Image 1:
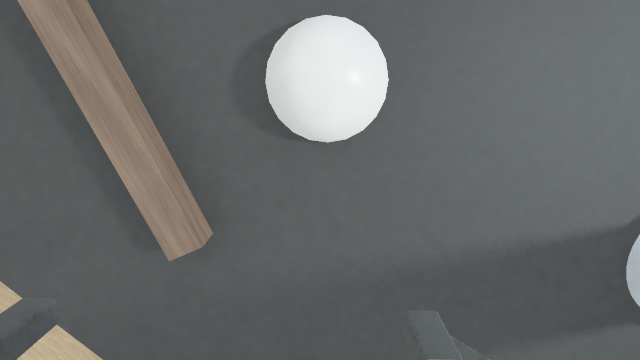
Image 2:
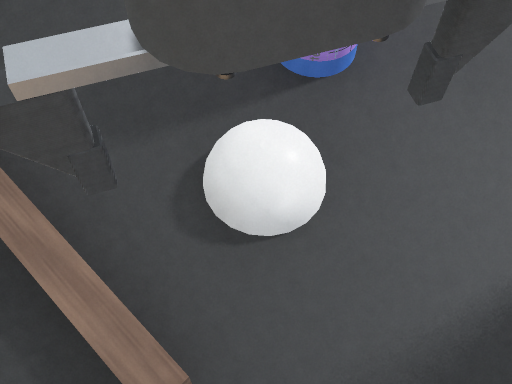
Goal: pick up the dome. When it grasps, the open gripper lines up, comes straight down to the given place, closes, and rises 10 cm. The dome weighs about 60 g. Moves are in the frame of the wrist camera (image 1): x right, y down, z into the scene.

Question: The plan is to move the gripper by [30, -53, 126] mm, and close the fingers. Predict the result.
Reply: The fingers miss it, and close on air.

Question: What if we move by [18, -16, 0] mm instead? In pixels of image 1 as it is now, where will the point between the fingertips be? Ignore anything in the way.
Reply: [296, 258]

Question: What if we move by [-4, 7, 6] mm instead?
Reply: [222, 331]

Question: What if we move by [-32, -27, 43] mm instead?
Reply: [176, 206]

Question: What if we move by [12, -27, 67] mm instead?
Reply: [292, 202]
